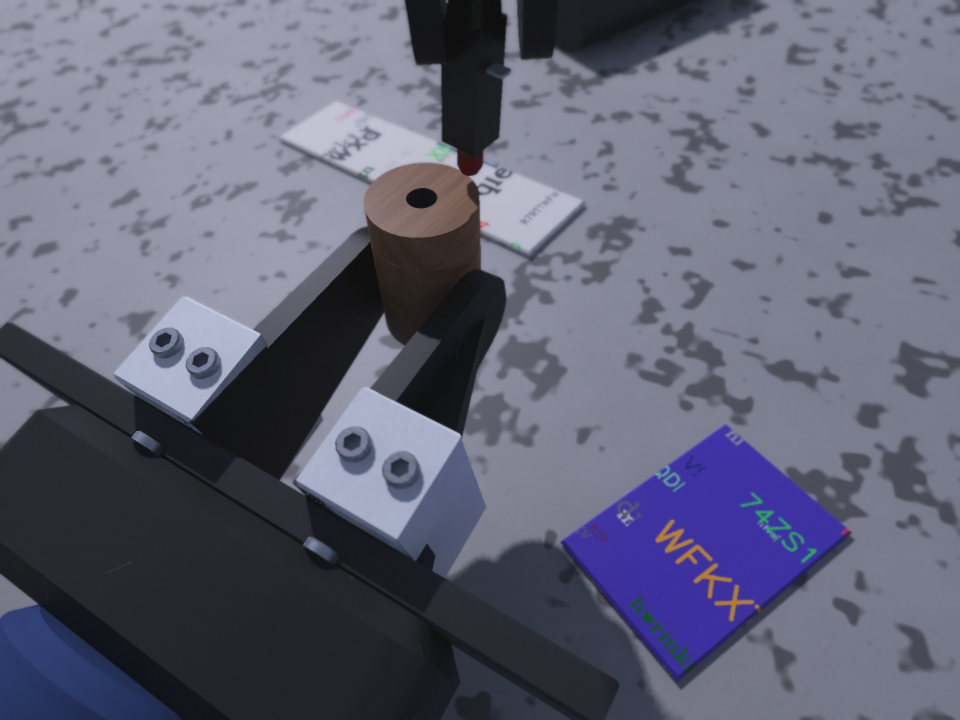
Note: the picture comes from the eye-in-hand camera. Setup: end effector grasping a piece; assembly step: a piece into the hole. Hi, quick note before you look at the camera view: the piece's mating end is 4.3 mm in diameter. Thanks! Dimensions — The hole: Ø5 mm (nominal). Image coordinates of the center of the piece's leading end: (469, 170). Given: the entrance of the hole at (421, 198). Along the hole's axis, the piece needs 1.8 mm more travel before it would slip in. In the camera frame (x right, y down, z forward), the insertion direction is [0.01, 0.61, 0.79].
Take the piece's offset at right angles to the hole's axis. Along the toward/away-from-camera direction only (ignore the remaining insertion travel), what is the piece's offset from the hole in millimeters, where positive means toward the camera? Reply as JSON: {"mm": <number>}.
{"mm": -4.2}
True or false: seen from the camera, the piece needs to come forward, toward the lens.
True
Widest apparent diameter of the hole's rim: 30 px
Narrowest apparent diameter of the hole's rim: 19 px
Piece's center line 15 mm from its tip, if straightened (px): (466, 86)
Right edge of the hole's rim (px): (436, 197)
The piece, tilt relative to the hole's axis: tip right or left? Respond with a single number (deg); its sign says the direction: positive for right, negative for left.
-3
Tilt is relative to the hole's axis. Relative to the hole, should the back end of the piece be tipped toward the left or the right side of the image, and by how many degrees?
Toward the left side, 3 degrees
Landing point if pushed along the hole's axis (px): (470, 179)
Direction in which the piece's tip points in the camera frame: [-0.04, 0.61, 0.79]
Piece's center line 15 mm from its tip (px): (472, 87)
